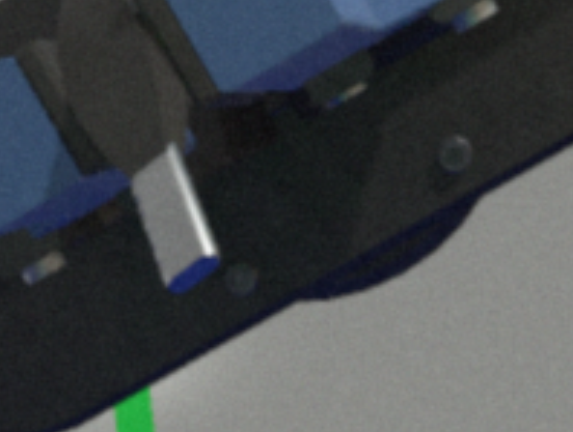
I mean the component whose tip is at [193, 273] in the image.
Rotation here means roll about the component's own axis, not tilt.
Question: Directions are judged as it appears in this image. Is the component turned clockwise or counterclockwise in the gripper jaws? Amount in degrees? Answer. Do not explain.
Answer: 10.0° counterclockwise
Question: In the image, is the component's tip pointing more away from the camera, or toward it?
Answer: Toward
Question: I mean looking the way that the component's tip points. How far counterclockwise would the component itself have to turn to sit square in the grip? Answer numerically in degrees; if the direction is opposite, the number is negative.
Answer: 10.0
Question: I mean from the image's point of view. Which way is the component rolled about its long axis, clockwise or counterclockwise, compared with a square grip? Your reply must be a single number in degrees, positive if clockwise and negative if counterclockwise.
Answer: -10.0
